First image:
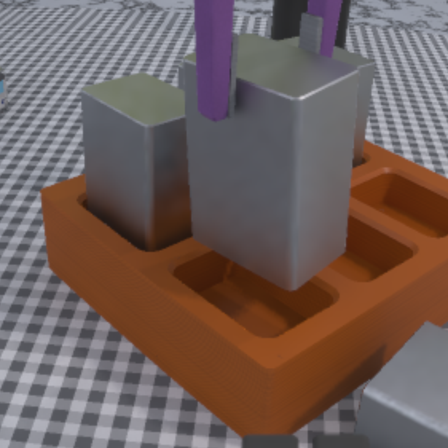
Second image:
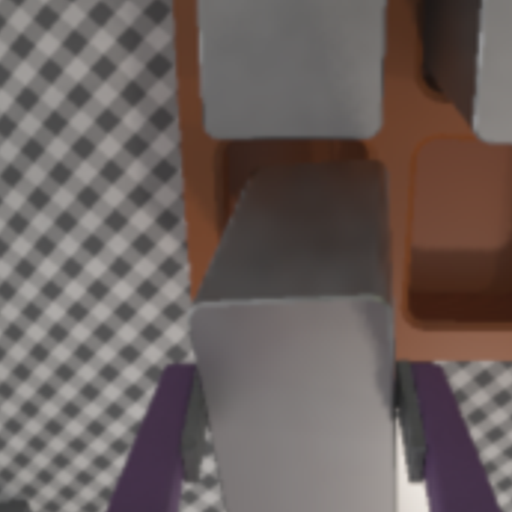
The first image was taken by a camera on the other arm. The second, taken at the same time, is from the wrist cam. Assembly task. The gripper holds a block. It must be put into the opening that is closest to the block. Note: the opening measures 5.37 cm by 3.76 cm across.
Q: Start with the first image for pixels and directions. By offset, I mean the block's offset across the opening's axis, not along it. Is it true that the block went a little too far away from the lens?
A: Yes
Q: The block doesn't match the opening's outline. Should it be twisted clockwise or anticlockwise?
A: clockwise
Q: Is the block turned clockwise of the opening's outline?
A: No.
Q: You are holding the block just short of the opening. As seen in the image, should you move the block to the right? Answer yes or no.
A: No
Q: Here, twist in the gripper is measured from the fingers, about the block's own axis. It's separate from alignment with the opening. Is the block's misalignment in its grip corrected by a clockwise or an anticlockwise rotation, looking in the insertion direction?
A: Clockwise
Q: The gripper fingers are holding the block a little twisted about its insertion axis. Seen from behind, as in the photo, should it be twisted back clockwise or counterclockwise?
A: Clockwise
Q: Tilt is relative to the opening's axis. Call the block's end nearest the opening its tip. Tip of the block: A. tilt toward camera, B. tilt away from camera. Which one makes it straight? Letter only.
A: A
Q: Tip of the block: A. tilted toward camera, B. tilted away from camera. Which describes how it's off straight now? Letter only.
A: B
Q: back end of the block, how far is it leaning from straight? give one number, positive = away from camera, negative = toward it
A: -4°
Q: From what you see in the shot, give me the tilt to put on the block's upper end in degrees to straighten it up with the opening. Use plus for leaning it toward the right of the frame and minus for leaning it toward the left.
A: 3°
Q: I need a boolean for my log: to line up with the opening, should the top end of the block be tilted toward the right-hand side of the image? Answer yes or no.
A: yes
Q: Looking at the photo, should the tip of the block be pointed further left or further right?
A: It should be pointed further left.
